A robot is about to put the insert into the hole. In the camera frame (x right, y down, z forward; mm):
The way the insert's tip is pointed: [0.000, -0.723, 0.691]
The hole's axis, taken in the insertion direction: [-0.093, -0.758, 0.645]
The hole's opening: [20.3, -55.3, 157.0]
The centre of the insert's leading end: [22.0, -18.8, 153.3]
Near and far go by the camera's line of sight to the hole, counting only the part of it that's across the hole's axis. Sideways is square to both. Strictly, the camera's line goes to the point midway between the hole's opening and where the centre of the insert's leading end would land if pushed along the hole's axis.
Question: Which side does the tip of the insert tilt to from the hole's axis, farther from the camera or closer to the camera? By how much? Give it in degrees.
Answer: Farther, 5°
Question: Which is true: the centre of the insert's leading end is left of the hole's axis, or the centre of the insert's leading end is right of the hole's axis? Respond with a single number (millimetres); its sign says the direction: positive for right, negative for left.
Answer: -8.0
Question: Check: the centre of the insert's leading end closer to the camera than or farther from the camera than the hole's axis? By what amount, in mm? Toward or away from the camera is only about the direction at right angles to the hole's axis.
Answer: Farther, 19.3 mm
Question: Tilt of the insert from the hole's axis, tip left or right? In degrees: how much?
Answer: Right, 4°
